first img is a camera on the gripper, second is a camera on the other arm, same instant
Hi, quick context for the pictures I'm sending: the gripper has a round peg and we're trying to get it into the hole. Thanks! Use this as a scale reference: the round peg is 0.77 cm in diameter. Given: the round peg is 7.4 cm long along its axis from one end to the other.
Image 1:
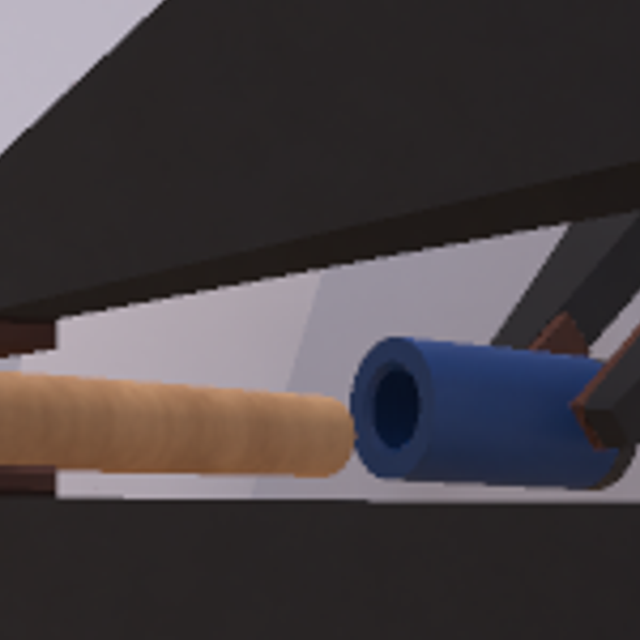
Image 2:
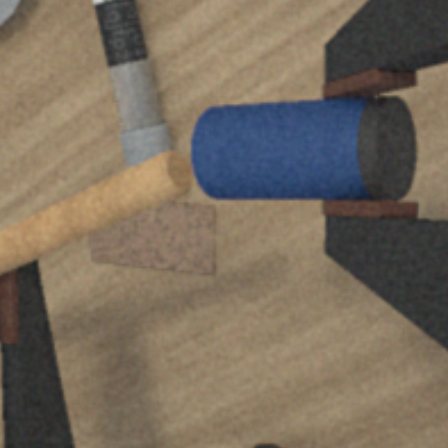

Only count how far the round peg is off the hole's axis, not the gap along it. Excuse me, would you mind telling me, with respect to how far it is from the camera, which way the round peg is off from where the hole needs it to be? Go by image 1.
Too near the camera

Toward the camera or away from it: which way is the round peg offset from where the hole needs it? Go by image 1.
Toward

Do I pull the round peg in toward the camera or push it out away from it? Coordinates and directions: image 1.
Push it out away from the camera, 2.8 mm.

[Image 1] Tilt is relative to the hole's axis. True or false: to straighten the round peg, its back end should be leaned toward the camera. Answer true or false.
false

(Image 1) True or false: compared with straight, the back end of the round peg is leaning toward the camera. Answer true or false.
true

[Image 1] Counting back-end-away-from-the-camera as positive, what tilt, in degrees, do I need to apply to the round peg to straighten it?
19 degrees

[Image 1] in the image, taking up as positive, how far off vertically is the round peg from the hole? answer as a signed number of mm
-3.2 mm

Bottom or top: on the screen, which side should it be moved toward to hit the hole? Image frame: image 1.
top
